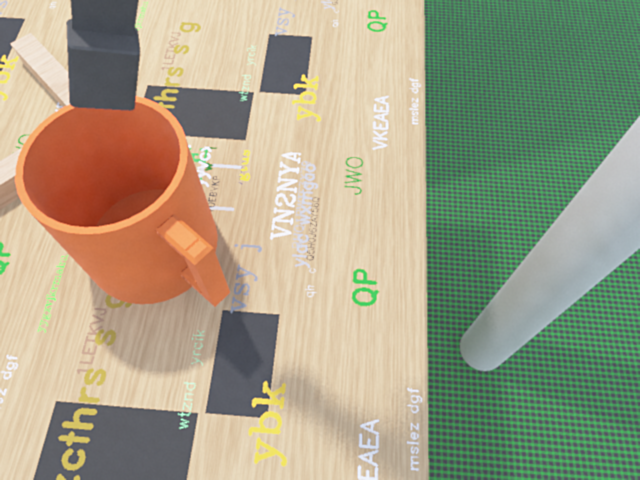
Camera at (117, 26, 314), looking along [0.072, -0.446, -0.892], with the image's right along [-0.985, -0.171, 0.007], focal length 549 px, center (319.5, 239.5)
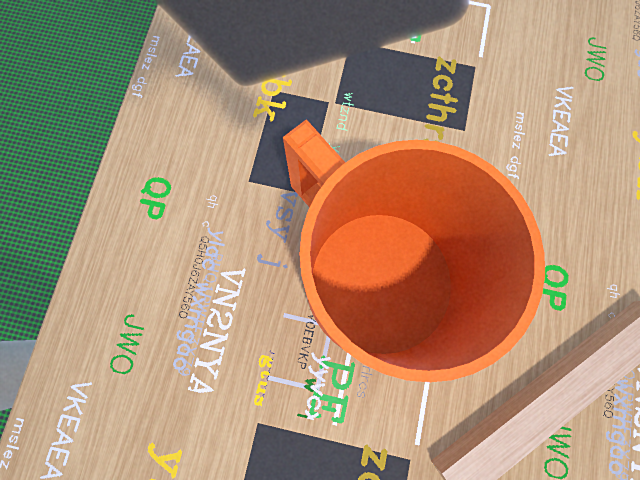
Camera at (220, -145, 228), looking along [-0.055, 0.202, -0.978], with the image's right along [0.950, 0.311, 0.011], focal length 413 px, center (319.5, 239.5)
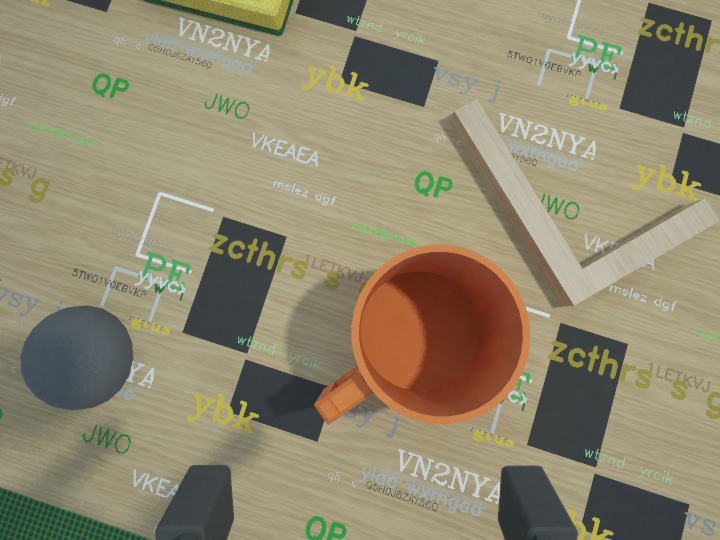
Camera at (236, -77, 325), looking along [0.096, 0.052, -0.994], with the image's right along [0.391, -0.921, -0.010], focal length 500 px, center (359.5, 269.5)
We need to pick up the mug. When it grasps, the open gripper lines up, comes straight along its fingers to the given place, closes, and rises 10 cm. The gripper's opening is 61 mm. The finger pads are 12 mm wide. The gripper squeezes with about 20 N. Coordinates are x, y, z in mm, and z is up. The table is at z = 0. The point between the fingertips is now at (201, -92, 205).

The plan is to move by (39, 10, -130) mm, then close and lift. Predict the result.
It's held firmly, and lifts cleanly.

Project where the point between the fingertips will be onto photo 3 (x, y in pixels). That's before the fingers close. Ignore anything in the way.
(376, 322)

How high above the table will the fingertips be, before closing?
75 mm

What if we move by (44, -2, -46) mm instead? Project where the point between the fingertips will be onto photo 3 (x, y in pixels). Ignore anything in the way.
(422, 321)

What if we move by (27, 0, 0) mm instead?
(410, 382)

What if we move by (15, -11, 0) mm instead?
(435, 450)
